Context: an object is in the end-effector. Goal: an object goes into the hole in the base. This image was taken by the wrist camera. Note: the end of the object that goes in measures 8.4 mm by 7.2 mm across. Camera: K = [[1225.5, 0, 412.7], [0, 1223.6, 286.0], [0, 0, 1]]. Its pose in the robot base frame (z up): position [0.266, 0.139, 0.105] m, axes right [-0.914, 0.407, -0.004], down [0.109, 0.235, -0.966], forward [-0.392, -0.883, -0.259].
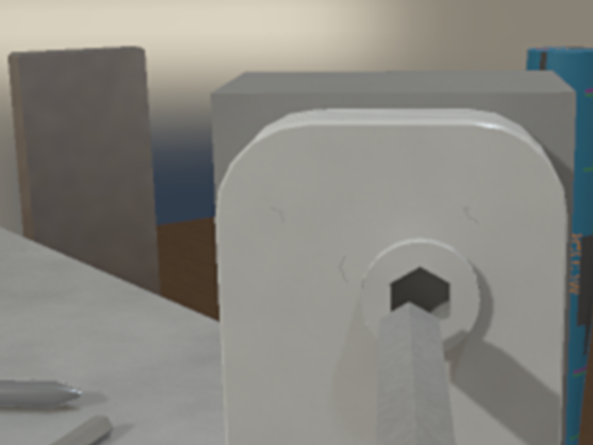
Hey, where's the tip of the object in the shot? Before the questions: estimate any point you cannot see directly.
(409, 333)
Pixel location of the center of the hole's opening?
(420, 300)
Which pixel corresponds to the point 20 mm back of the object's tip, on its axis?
(412, 388)
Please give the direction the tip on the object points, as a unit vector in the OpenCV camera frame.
[-0.02, -0.26, 0.97]
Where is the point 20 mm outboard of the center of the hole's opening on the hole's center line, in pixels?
(419, 347)
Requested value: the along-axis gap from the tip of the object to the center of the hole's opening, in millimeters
8
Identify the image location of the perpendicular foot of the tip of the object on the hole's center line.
(419, 318)
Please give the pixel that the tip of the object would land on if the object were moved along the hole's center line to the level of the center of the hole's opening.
(410, 315)
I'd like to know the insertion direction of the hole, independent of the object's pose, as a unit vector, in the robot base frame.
[-0.42, -0.91, 0.00]
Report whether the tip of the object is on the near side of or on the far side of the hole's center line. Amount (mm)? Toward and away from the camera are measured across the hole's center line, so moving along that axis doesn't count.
2 mm to the far side
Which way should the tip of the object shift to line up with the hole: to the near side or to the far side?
near side
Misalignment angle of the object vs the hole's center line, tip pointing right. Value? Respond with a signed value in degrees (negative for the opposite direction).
-2
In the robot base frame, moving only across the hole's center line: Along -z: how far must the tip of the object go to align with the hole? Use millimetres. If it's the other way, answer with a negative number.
-2
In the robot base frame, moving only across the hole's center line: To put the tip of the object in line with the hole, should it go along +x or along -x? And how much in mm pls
1 mm -x
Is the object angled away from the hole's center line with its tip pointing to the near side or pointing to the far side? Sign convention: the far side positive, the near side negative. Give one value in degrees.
0
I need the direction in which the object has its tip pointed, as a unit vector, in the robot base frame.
[-0.39, -0.92, 0.00]
